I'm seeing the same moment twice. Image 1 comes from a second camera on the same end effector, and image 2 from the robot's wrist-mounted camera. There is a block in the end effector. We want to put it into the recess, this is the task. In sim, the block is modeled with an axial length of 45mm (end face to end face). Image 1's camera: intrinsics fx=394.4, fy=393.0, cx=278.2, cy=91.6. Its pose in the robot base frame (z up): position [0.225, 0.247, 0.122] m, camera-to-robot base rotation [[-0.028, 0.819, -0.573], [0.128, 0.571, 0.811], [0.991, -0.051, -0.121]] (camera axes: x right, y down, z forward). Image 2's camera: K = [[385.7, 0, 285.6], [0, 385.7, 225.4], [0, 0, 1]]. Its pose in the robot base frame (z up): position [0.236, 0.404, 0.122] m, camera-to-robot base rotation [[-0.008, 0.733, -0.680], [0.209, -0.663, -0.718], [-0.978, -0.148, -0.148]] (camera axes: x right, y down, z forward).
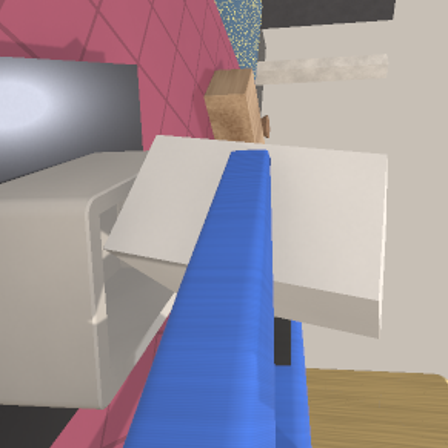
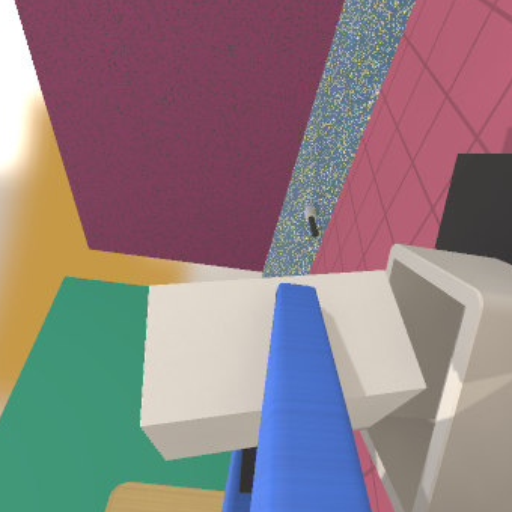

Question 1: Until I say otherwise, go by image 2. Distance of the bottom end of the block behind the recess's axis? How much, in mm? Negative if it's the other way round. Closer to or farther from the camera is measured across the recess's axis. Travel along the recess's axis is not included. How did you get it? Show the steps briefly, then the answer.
Image 2: leading end at (374, 356), recess at (400, 371)
Image 1: leading end at (169, 221), recess at (156, 247)
Let g be the gap along the axis, d the offset away from image 2's camera, and s the offset downward in image 2
s ≈ -2.6 mm
In image 2 it looks 5.3 mm out along the axis: 0.9 g + 0.45 d + 0.01 s = 5.3
In image 1 it looks 2.1 mm out along the axis: 0.92 g - 0.31 d - 0.25 s = 2.1
Solving: g = 3.3 mm, d = 5.2 mm
So: 5.2

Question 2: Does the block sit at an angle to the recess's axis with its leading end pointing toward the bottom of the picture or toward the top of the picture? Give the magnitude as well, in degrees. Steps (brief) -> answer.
Leading end at (374, 356)
30 mm back along its center line: (235, 371)
If it were straight, that would be at (236, 341)
The difference has a component of 30.2 px toward the bottom of the picture
At about 5.22 px/mm, that's 30.2 / 5.22 = 5.8 mm
Its rear end leans asin(5.8 / 30) = 11° that way, so its leading end points toward the top of the picture
So: 11° up

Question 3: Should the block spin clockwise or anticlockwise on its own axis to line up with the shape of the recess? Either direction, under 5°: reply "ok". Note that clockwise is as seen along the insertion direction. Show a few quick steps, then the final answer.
Across its leading end, its midline runs from (360, 308) to (391, 412)
Matched to the recess, that would run from (355, 332) to (400, 386)
So it's rolled about 41° clockwise
So: Anticlockwise

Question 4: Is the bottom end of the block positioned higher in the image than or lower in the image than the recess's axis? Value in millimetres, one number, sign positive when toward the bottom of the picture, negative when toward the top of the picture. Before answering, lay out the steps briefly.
Leading end at (374, 356), recess at (400, 371)
Gap along the axis ≈ 3.4 mm
Pushed straight in, it lands at (389, 357)
Its miss has a component of 13.1 px toward the top of the picture
Scale that way ≈ 5.02 px/mm
Offset = 13.1 / 5.02 = 2.6 mm
So: -2.6
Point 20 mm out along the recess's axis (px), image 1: (246, 247)
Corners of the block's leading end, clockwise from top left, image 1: (156, 134), (211, 204), (180, 296), (102, 248)
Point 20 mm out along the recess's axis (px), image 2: (305, 362)
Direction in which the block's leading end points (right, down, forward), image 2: [0.98, -0.04, 0.20]
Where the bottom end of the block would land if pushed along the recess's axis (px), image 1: (154, 221)
